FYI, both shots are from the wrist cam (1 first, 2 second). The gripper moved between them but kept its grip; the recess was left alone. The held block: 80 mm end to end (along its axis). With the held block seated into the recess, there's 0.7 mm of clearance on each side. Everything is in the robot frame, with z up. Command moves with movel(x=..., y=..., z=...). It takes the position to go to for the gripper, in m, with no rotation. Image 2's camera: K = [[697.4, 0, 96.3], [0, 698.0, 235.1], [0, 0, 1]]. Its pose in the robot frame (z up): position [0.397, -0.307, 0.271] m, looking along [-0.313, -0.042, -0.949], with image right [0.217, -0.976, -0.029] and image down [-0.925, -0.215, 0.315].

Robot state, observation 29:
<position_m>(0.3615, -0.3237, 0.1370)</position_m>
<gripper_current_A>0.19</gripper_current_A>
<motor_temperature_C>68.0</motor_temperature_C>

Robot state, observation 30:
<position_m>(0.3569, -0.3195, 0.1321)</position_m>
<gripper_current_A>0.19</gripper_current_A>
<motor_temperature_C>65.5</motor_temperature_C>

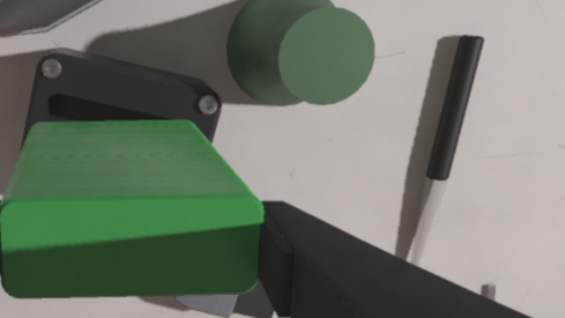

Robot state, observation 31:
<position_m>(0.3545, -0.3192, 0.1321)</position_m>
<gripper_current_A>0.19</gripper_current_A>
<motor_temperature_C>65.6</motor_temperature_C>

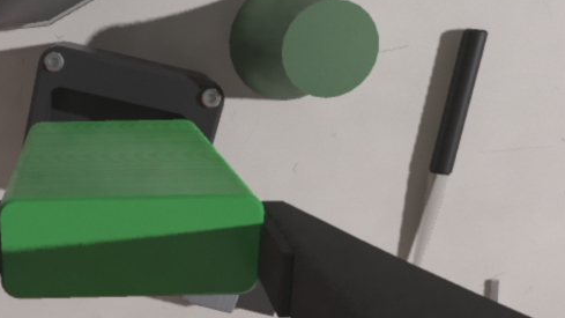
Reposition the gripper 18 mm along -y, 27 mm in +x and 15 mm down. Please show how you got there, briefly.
Now at (0.3545, -0.3192, 0.1321)
Move by (0.0270, -0.0180, -0.0150)
x: 0.3545 + 0.0270 = 0.3815
y: -0.3192 - 0.0180 = -0.3372
z: 0.1321 - 0.0150 = 0.1171
So: movel(x=0.3815, y=-0.3372, z=0.1171)
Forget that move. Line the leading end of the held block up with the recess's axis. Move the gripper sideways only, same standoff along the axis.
movel(x=0.3543, y=-0.3196, z=0.1321)
